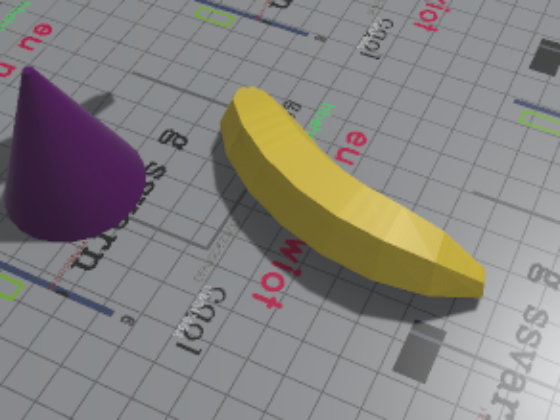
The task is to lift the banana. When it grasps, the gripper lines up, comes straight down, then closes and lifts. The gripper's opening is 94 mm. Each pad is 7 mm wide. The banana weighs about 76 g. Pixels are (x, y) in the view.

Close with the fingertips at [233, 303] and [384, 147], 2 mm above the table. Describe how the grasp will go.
It's held firmly, and lifts cleanly.
